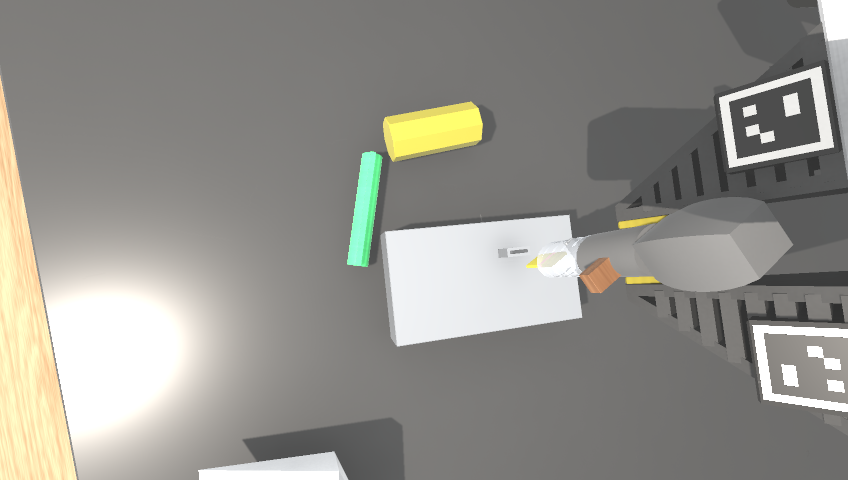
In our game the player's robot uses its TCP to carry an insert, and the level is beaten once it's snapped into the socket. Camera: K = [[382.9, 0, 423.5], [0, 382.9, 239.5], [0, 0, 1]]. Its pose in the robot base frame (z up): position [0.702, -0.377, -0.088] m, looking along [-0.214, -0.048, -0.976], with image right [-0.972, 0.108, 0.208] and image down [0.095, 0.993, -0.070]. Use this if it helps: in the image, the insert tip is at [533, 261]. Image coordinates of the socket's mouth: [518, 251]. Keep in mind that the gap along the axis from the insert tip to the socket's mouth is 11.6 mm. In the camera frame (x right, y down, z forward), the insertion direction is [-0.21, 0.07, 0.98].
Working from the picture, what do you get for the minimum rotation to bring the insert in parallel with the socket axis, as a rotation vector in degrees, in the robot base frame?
[-2, 0, 0]

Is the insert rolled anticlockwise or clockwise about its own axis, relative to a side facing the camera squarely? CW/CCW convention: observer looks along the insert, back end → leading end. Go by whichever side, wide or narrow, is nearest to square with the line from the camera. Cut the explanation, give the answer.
Anticlockwise

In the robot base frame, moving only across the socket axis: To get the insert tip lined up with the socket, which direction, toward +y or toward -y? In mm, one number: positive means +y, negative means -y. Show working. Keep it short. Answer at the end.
Move toward the bottom of the picture ≈ -4.7 mm, along [0.05, 1.00, 0.00]
Move away from the viewer ≈ -0.7 mm, along [-1.00, 0.05, 0.00]
y: -4.7 × 1.0 + -0.7 × 0.05 = -4.7 mm
So: -4.7

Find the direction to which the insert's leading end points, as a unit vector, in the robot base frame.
[0.00, 0.03, -1.00]

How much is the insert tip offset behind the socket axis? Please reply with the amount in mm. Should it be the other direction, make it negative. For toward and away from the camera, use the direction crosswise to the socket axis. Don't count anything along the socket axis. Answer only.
0.7

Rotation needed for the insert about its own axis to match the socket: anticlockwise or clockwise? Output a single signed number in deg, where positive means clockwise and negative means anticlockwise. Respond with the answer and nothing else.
30

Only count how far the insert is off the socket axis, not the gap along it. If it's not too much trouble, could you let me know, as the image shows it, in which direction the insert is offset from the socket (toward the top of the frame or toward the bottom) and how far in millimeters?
Toward the bottom of the frame, 4.7 mm

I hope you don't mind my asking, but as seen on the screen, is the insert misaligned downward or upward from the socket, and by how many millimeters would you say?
Downward, 4.7 mm

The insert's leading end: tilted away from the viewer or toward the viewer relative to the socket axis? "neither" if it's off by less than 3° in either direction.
neither

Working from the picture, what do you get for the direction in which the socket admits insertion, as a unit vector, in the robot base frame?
[0.00, 0.00, -1.00]

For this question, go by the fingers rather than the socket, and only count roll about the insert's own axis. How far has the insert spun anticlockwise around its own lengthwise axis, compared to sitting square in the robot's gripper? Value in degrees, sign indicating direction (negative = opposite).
30

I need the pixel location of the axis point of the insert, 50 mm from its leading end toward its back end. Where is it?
[614, 253]

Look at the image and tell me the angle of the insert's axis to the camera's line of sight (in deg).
28°

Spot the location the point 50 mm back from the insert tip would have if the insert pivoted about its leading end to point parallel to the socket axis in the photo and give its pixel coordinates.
[615, 258]

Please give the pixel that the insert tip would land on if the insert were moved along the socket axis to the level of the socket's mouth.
[521, 261]
